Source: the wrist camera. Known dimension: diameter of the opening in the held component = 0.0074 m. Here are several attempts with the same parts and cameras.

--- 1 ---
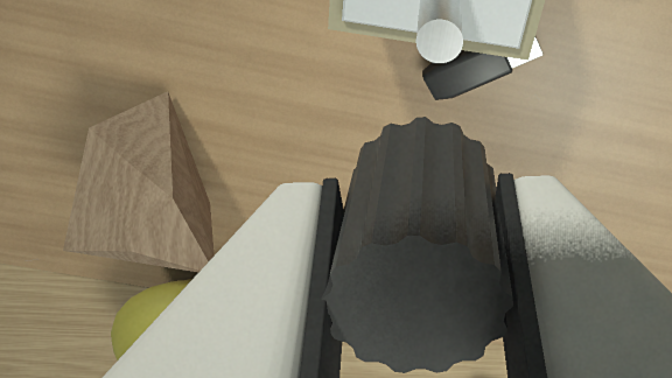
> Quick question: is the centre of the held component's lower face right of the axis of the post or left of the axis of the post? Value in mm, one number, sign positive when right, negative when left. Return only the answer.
-1.5

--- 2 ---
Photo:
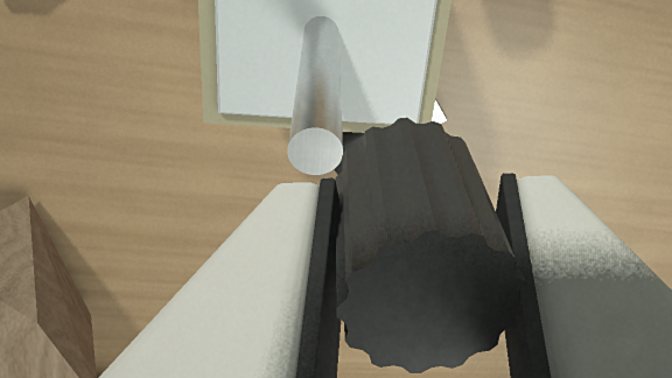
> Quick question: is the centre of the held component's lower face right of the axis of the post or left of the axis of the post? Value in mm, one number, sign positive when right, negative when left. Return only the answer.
10.7

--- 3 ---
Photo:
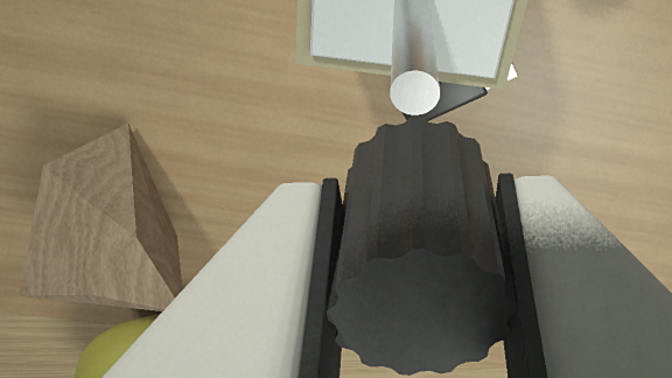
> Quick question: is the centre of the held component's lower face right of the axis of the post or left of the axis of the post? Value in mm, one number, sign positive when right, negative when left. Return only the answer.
0.1

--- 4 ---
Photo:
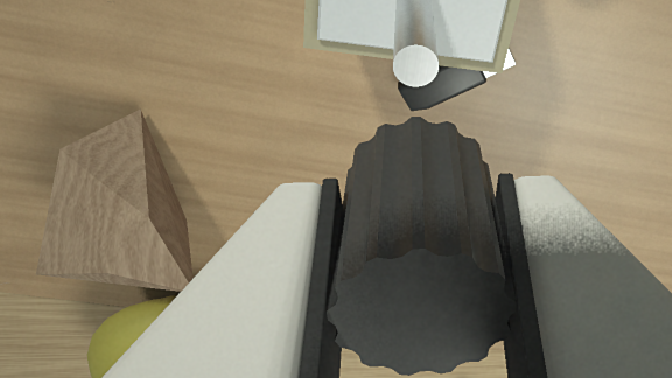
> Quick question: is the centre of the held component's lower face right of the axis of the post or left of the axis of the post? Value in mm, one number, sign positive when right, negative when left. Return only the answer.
0.0

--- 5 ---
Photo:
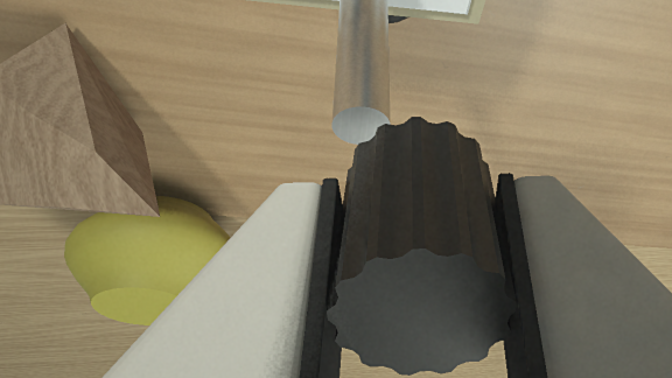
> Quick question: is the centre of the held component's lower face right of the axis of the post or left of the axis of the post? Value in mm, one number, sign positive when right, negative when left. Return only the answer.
6.6

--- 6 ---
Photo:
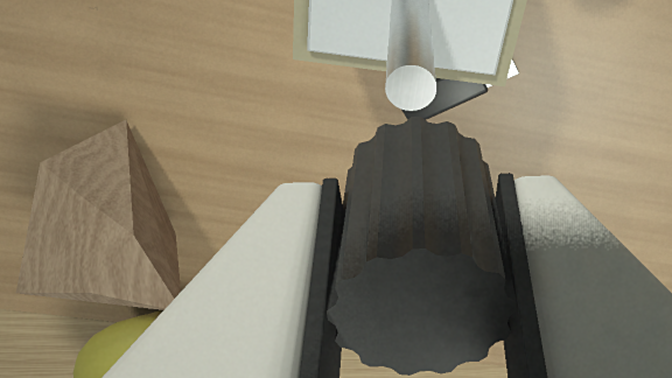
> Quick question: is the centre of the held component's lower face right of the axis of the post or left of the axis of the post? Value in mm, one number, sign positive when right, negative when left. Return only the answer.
0.8

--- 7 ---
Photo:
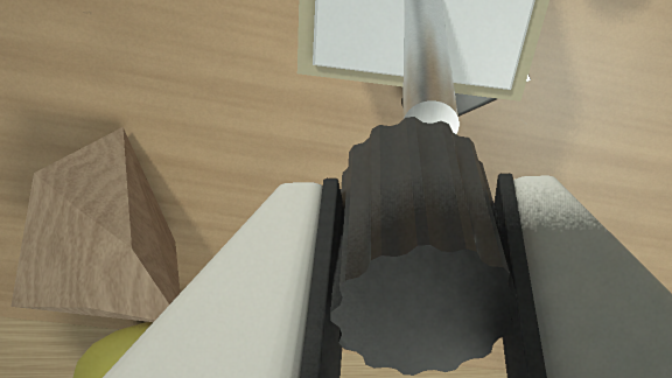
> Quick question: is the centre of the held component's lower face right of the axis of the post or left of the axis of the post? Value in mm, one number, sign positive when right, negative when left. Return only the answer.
-2.3
